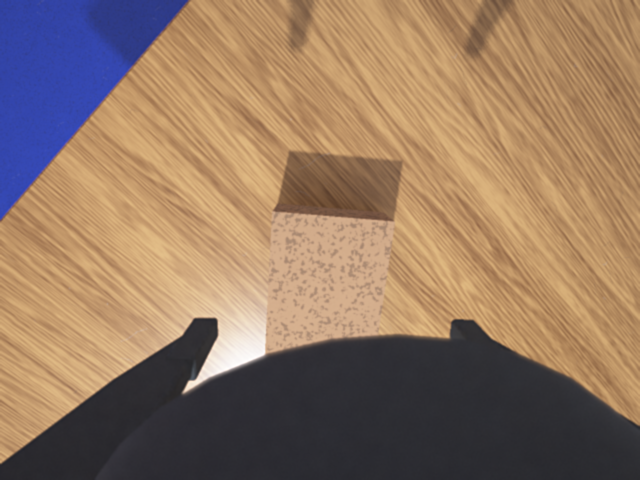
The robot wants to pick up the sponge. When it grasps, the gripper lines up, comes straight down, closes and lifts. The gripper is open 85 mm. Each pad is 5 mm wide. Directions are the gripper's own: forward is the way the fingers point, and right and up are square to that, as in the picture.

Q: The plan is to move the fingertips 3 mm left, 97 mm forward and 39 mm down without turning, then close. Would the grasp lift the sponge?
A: Yes

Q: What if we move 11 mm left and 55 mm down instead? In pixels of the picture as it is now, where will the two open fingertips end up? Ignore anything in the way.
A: [199, 449] and [407, 448]

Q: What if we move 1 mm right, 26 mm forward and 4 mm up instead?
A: [236, 287] and [428, 289]

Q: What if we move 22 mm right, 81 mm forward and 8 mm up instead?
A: [292, 245] and [432, 247]

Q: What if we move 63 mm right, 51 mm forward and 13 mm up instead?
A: [368, 252] and [532, 255]

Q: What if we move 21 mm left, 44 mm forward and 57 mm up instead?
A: [191, 160] and [380, 164]

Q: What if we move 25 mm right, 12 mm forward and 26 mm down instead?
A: [290, 368] and [488, 369]

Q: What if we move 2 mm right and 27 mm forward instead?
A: [239, 295] and [429, 297]
